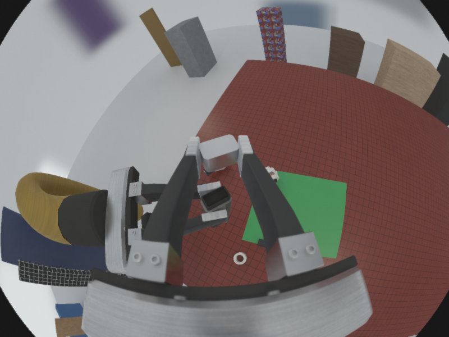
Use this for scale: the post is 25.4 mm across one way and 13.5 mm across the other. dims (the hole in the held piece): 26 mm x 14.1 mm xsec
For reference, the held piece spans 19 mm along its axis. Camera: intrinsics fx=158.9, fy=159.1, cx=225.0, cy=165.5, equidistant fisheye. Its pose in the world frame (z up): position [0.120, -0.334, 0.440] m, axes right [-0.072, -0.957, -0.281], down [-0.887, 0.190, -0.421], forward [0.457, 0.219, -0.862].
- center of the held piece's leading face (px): (219, 160)
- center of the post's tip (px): (215, 196)
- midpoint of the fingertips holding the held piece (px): (219, 148)
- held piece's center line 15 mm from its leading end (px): (219, 149)
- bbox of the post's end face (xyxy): [200, 184, 231, 208]
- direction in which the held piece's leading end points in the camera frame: [-0.01, 0.54, 0.84]
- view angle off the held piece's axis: 35 degrees
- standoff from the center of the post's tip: 25.8 mm
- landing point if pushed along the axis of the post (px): (219, 175)
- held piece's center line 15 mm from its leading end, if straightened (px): (219, 149)

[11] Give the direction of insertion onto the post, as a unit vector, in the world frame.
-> [-0.10, 0.31, -0.95]

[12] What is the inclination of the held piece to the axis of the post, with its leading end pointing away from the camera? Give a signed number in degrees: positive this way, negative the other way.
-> 0

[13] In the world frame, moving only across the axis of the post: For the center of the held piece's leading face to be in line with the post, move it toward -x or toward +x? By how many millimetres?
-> -x, 22.5 mm

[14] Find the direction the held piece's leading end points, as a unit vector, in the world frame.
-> [-0.10, 0.30, -0.95]

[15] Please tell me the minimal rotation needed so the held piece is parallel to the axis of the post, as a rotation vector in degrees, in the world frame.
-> [1, 0, 0]

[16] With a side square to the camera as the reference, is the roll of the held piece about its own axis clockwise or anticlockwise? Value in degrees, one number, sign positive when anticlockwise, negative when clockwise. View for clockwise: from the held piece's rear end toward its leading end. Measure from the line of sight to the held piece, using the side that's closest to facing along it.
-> +20

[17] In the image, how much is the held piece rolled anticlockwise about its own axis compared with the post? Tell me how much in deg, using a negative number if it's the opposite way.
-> -7

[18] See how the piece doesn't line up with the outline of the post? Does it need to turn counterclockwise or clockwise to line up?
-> counterclockwise

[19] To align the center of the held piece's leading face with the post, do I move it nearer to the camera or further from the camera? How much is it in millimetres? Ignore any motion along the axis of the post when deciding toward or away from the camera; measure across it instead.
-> nearer, 22.7 mm

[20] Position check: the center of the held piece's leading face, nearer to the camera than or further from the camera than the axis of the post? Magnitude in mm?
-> further, 22.7 mm

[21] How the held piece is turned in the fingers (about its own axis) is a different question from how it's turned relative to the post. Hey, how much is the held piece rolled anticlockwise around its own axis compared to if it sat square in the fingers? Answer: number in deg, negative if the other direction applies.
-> +20
